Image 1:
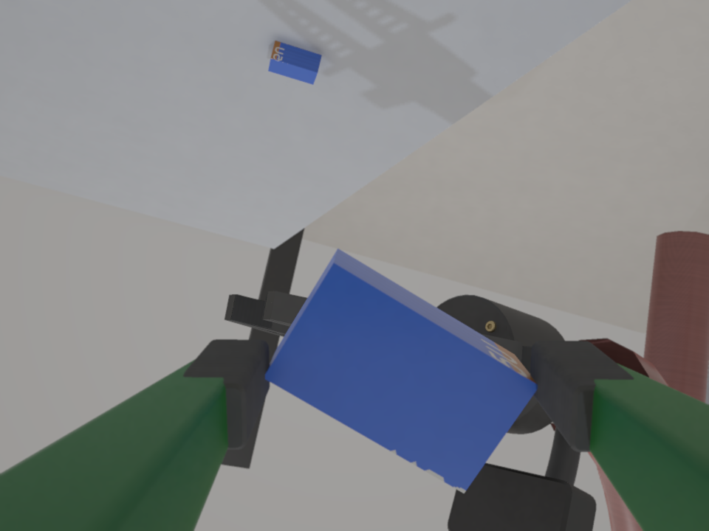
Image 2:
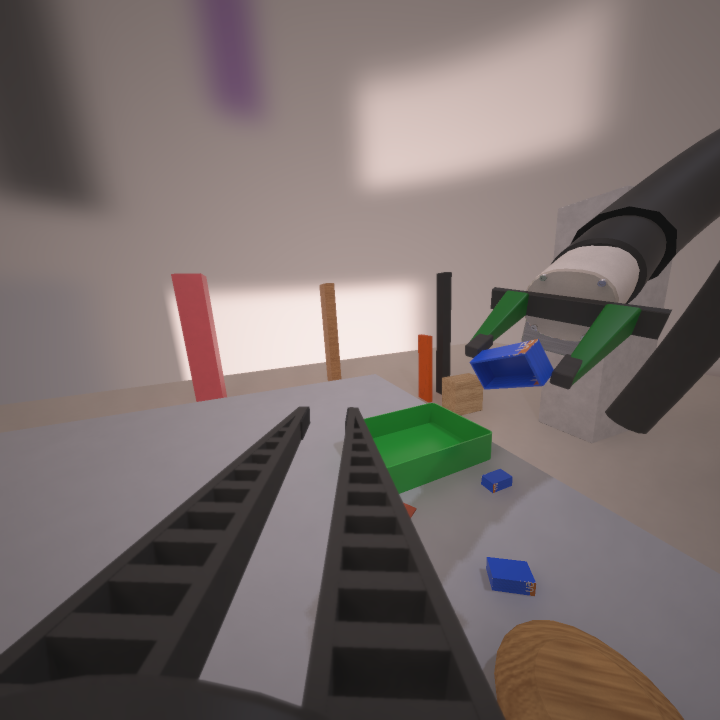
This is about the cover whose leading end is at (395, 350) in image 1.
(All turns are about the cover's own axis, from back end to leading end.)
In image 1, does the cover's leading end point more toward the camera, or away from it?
Away
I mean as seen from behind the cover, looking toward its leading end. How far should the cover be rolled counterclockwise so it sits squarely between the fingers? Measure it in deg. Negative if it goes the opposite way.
31.3
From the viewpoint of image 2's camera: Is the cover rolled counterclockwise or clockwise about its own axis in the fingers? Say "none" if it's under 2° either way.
Counterclockwise
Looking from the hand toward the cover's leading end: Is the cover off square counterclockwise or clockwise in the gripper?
Clockwise
